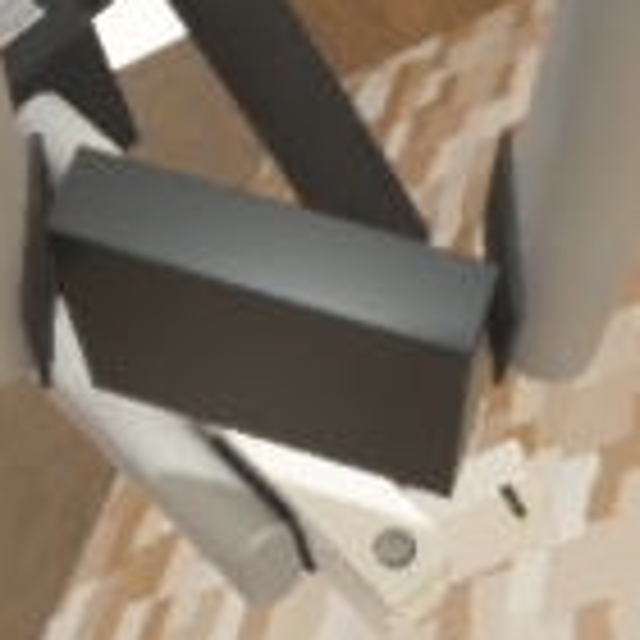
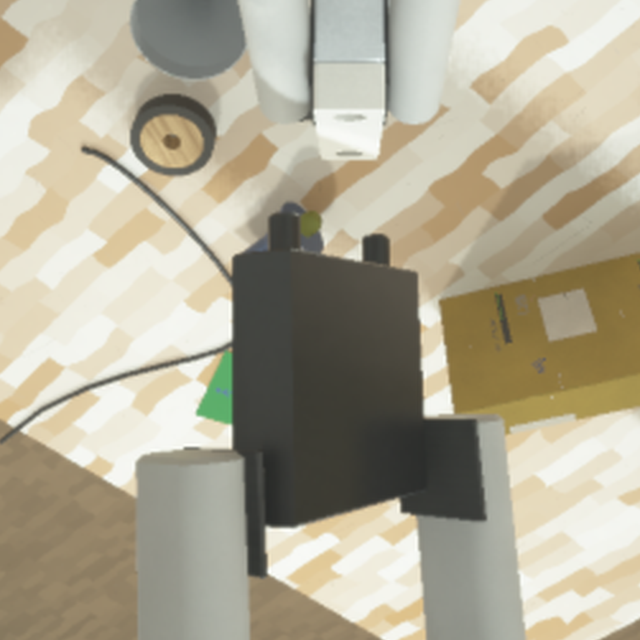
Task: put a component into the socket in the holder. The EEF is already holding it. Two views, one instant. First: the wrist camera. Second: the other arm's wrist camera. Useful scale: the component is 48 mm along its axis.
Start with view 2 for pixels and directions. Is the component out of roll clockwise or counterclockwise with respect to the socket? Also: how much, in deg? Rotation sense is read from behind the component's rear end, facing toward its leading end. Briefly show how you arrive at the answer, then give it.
Across its leading end, its midline runs from [320, 227] to [346, 224]
Matched to the socket, that would run from [318, 226] to [348, 225]
So it's rolled about 29° counterclockwise
So: Counterclockwise, 29°
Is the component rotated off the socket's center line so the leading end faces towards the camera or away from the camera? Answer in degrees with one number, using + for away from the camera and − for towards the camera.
2
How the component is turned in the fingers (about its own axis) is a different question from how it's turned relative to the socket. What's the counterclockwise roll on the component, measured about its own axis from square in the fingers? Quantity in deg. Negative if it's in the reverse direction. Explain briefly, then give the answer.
Across its leading end, its midline runs from [320, 227] to [346, 224]
Square in the fingers, that would run from [324, 227] to [343, 223]
So it's rolled about 20° clockwise
So: -20
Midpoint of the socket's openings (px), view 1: [313, 462]
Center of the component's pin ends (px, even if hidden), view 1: [285, 426]
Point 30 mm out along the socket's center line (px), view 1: [308, 383]
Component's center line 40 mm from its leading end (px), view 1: [272, 280]
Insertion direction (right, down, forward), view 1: [0.04, 0.35, 0.94]
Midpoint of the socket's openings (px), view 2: [349, 137]
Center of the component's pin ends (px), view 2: [333, 225]
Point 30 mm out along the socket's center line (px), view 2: [349, 300]
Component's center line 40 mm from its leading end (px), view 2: [339, 458]
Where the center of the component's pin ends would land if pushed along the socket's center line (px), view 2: [333, 135]
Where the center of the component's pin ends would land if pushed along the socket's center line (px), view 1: [289, 467]
